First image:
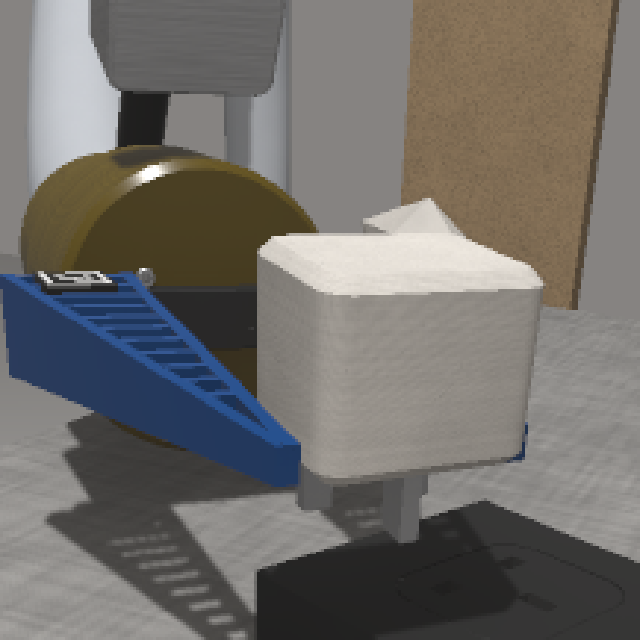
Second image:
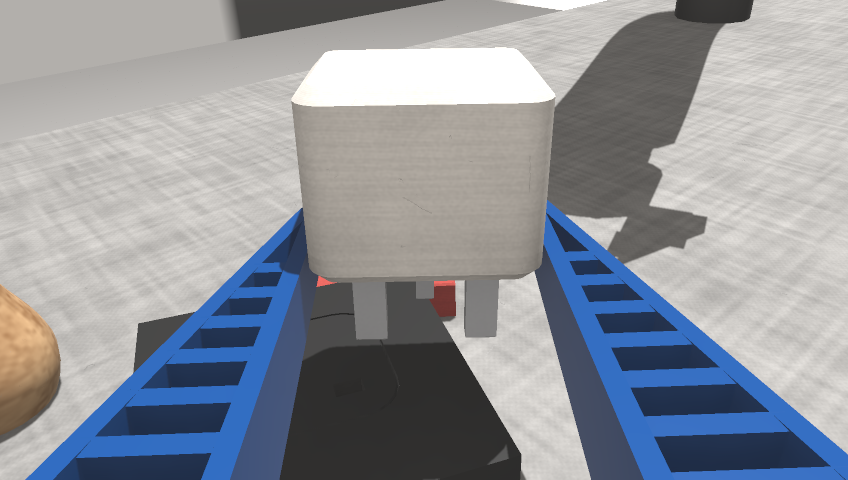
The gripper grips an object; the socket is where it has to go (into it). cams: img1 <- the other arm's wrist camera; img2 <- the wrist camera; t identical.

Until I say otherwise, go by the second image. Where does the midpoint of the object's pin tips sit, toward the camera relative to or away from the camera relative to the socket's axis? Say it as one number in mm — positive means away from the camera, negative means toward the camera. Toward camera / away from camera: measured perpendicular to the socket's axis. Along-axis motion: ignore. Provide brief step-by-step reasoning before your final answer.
The second image: tip at (425, 308), socket at (294, 372)
The first image: tip at (382, 519), socket at (511, 589)
Let g be the gap along the axis, d the offset away from the second image's camera, and s the offset to the right in the second image
s ≈ 30.9 mm
In the second image it looks 7.5 mm out along the axis: 0.77 g + 0.64 d - 0.08 s = 7.5
In the first image it looks 10.9 mm out along the axis: 0.9 g - 0.31 d - 0.29 s = 10.9
Solving: g = 19.4 mm, d = -7.8 mm
Answer: -7.8
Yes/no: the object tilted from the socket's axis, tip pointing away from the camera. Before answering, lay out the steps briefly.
If it were straight, the object would be seen about 54° from end-on
It's seen about 57° from end-on
Its back end leans 57 - 54 = 3° away from the camera, so its tip points toward the camera
Answer: no
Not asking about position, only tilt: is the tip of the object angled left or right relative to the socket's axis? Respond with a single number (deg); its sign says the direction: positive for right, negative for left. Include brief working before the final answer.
Tip at (425, 308)
50 mm back along its center line: (422, 78)
If it were straight, that would be at (416, 81)
The difference has a component of 7.8 px right
At about 5.47 px/mm, that's 7.8 / 5.47 = 1.4 mm
Its back end leans asin(1.4 / 50) = 2° that way, so its tip points left
Answer: -2
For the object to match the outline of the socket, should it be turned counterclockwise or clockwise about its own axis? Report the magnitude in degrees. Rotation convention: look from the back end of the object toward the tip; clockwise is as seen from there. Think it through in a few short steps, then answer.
Across its tip, its midline runs from (360, 309) to (490, 307)
Matched to the socket, that would run from (362, 320) to (485, 297)
So it's rolled about 17° clockwise
Answer: counterclockwise, 17°
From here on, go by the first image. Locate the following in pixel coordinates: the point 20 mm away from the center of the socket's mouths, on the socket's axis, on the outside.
(522, 505)
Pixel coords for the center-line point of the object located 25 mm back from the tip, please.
(390, 400)
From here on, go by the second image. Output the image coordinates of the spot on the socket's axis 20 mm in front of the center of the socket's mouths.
(282, 303)
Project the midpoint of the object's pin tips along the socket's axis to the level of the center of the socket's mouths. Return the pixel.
(428, 376)
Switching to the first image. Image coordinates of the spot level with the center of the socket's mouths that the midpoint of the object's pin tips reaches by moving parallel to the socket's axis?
(376, 605)
